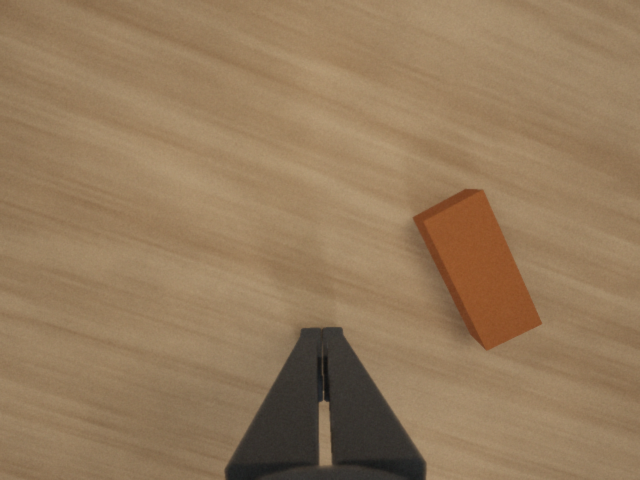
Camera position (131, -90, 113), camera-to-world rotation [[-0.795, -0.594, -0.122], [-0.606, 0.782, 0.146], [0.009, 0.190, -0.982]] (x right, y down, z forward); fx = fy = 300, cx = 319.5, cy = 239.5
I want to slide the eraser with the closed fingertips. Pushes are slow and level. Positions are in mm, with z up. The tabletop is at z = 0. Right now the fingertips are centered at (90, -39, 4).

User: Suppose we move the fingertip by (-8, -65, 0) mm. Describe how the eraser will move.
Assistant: It slides, and turns clockwise by about 30° (seen from above).
